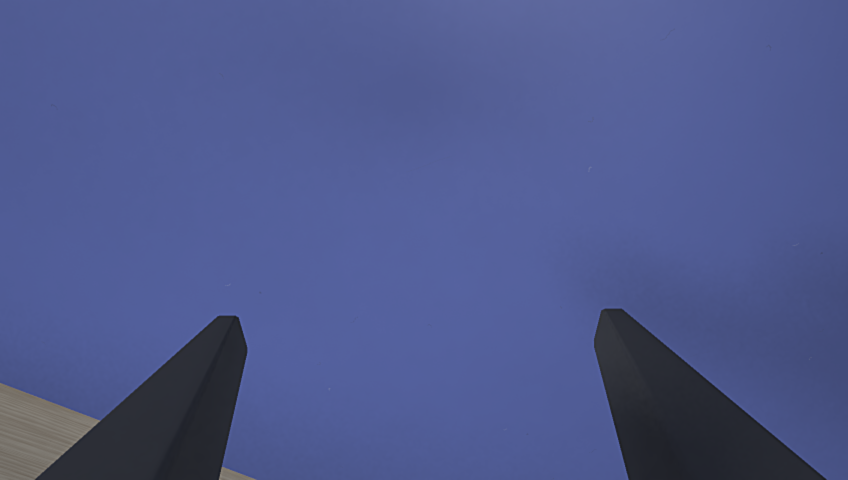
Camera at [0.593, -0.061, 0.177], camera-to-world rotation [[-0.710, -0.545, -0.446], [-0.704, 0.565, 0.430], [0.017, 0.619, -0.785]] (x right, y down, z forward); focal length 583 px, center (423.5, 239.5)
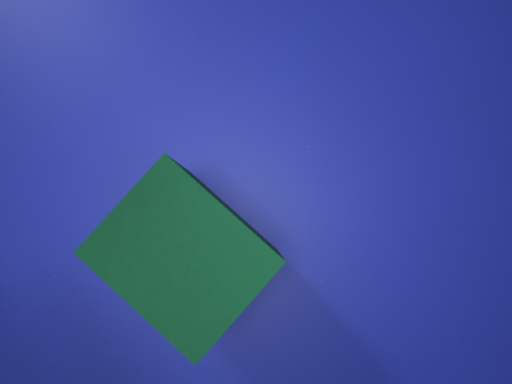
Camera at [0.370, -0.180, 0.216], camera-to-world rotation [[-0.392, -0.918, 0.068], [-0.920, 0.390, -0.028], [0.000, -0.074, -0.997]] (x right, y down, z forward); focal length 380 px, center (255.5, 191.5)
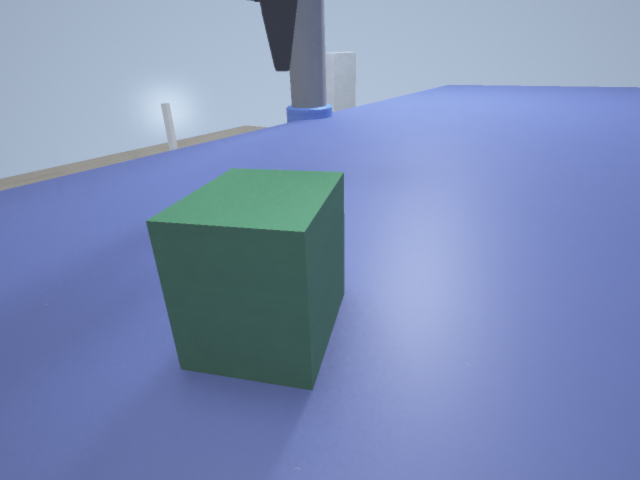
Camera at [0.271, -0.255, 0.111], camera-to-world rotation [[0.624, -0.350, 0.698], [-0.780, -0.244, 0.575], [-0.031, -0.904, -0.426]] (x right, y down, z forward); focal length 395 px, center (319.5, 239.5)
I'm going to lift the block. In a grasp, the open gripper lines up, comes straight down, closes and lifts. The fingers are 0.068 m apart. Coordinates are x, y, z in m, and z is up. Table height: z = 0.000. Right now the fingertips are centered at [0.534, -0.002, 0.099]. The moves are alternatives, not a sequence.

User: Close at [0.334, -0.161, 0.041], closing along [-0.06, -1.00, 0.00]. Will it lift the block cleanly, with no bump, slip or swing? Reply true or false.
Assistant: false

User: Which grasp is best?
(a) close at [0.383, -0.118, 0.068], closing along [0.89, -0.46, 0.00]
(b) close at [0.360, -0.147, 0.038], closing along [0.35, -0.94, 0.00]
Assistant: (b)

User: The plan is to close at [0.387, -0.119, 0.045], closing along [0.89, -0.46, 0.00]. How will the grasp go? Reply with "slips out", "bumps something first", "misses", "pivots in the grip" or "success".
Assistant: slips out

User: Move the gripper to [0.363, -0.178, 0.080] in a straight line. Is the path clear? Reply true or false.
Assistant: true

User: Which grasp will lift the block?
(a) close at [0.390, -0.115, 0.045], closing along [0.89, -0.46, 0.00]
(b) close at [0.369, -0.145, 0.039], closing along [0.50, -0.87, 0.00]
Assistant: (b)

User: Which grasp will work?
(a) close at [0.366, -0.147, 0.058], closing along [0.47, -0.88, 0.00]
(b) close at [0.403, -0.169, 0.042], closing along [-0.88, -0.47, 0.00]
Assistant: (a)

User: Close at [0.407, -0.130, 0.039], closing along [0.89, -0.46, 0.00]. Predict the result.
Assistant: A finger hits the block on the way in.

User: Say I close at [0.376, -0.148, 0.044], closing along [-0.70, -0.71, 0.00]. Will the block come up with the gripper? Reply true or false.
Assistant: false

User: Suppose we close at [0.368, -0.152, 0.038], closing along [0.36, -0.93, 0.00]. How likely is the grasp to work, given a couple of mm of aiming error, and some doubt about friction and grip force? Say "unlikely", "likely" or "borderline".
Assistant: borderline
